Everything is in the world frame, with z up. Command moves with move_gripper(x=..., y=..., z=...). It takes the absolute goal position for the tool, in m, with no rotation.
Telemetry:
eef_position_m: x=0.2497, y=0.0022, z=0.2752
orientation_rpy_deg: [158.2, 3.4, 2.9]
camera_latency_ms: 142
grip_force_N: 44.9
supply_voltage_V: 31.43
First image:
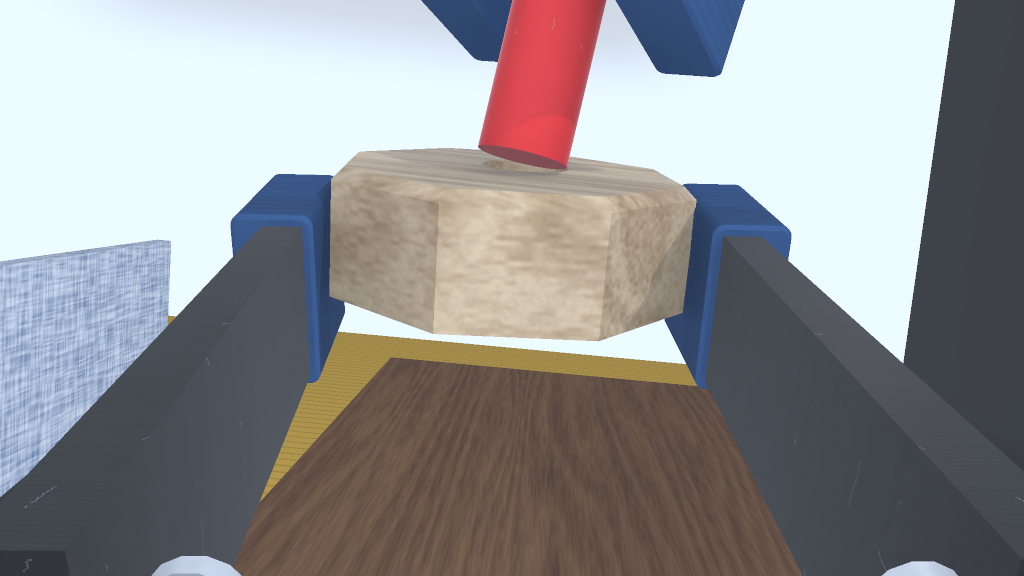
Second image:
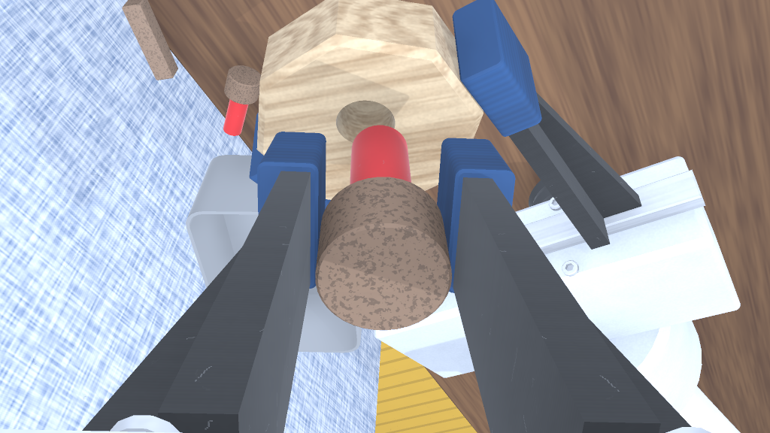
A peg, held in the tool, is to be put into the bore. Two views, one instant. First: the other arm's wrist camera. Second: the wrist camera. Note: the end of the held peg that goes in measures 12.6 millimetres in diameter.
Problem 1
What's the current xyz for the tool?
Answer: x=0.2497, y=0.0022, z=0.2752
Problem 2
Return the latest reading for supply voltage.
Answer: 31.43 V
